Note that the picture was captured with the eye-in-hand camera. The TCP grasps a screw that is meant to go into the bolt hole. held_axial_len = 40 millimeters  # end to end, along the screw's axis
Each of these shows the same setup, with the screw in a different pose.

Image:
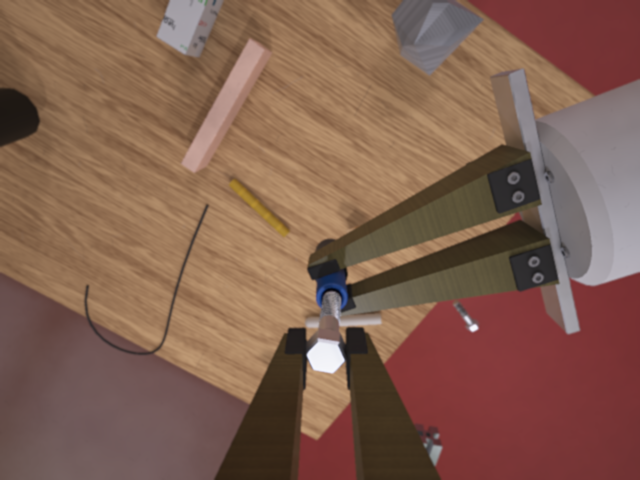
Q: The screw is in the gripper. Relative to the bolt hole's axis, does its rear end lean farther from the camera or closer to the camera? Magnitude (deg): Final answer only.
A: 0°

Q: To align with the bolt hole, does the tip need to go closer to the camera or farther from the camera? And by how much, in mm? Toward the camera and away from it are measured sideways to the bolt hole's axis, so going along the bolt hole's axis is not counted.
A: Farther, 1.4 mm

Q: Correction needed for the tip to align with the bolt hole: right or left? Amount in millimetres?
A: Left, 0.1 mm
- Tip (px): [331, 299]
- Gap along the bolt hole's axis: 3.8 mm

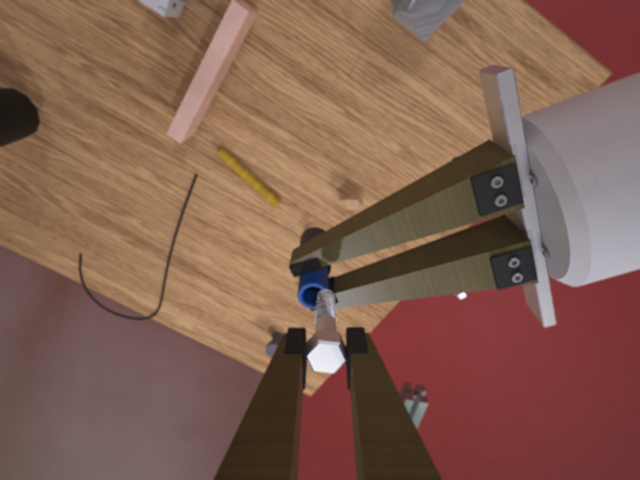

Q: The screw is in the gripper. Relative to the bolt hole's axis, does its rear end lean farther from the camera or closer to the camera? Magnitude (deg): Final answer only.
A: Closer, 5°

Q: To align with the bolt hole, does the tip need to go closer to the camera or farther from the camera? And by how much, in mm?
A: Farther, 3.5 mm

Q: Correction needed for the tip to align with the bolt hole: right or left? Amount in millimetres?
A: Left, 5.4 mm
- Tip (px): [325, 297]
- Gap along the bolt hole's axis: 5.3 mm

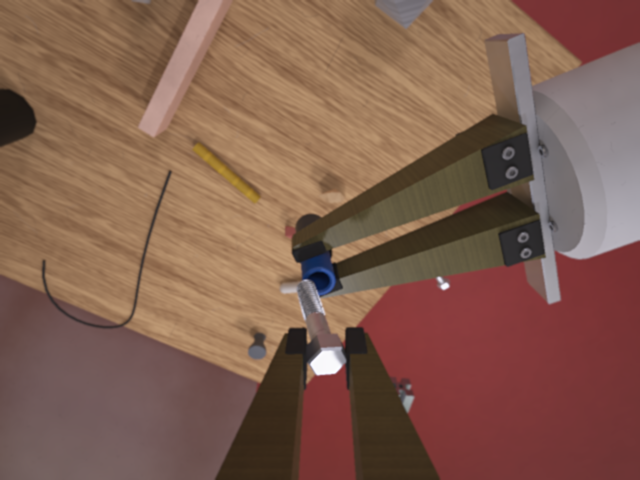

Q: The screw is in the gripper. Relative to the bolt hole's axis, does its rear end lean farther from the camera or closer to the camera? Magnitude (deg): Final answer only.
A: Farther, 8°

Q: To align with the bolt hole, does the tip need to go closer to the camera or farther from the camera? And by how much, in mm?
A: Closer, 0.9 mm

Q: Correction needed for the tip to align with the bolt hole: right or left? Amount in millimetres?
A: Right, 5.8 mm
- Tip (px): [305, 286]
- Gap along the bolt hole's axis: 0.8 mm
